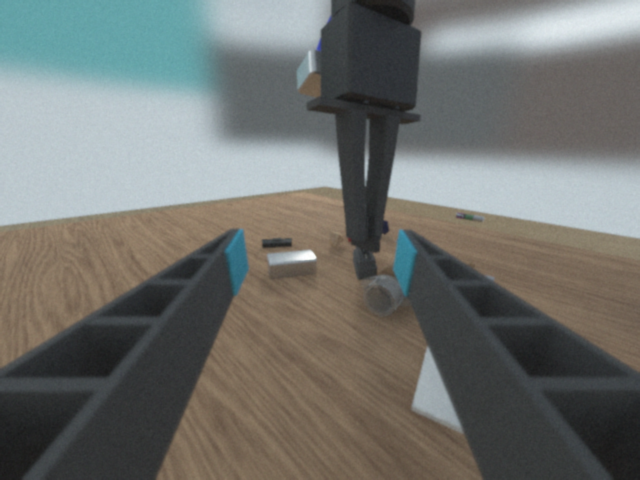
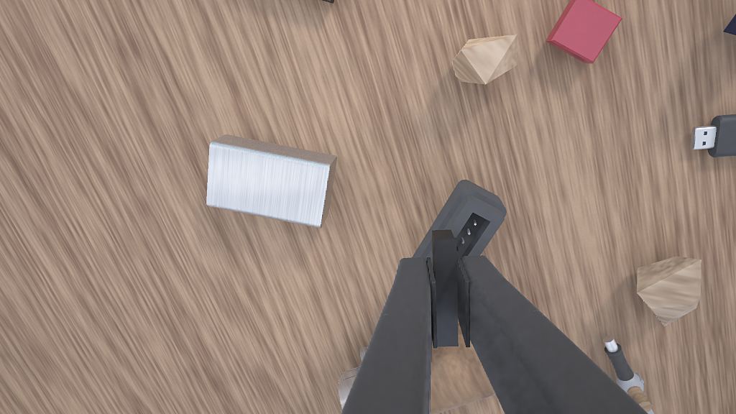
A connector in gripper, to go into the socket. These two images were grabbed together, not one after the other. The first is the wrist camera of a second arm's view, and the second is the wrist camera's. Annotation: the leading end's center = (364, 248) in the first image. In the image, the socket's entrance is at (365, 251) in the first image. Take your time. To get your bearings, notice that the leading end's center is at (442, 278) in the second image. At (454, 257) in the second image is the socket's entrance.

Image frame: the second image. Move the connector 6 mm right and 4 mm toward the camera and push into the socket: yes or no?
No. Swing the connector's back end 3° left and 6° away from the camera, pivoting on its leading end. Roll it 31° clockwise, as seen from its back end. Then make that move, and slide it straight in.
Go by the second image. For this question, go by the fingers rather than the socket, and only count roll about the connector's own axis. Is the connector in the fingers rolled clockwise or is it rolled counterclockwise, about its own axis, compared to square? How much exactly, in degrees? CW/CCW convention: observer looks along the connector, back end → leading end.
0°
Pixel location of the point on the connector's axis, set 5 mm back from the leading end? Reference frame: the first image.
(364, 243)
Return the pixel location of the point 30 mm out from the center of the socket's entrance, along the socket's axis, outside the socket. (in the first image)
(367, 223)
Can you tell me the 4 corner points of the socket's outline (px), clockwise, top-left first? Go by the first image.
(359, 245), (366, 245), (371, 259), (363, 259)
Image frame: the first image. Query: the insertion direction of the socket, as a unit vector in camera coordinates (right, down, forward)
[-0.02, 0.94, 0.34]
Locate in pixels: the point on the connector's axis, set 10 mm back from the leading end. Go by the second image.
(445, 289)
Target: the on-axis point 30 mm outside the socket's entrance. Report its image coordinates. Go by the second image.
(462, 299)
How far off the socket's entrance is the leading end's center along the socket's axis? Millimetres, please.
6 mm
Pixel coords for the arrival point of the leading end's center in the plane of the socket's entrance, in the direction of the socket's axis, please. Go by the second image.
(441, 270)
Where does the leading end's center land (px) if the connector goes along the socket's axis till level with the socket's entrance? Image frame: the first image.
(364, 254)
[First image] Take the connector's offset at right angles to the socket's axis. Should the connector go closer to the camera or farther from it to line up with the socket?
Farther
